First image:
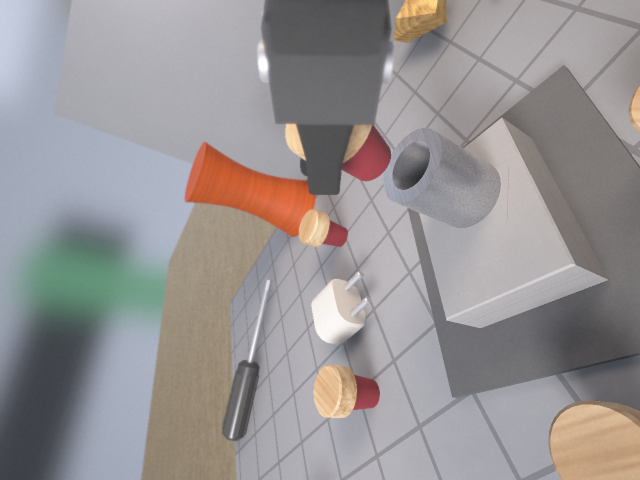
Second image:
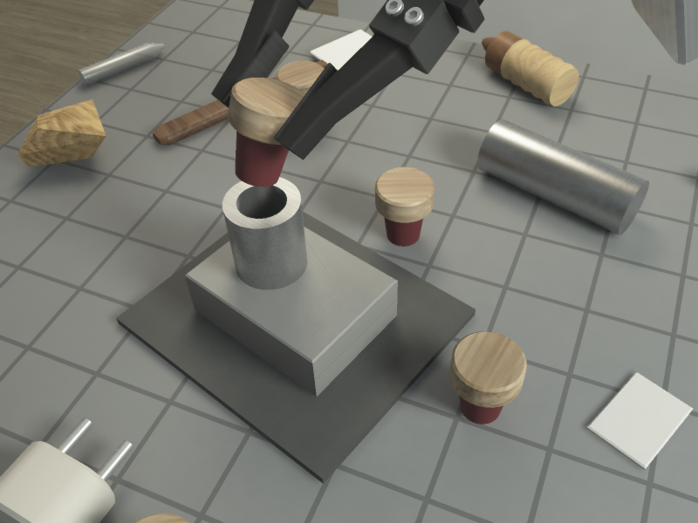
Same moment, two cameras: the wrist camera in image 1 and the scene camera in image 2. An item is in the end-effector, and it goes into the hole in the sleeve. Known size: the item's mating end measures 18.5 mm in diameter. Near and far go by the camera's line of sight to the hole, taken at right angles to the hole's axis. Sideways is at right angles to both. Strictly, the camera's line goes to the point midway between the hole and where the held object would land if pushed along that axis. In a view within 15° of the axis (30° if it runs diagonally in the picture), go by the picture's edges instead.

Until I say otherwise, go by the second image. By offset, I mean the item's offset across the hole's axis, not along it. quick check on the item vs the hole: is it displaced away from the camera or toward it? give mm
toward the camera, 4.6 mm
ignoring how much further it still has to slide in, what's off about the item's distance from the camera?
it's too close
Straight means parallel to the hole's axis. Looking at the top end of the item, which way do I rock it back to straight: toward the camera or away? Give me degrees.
Toward the camera, 7°
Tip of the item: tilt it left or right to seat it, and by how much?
Right by 17°
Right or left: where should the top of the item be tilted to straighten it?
left
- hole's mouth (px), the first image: [410, 165]
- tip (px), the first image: [371, 161]
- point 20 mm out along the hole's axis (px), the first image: [368, 144]
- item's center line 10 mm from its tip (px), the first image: [355, 147]
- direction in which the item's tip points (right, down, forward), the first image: [0.62, 0.30, 0.72]
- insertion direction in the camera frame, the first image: [0.84, 0.26, 0.48]
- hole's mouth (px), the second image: [261, 201]
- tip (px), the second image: [256, 174]
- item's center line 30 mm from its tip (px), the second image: [272, 96]
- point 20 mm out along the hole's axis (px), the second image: [254, 158]
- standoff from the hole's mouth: 16.5 mm
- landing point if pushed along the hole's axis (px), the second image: [262, 209]
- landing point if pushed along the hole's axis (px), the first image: [406, 177]
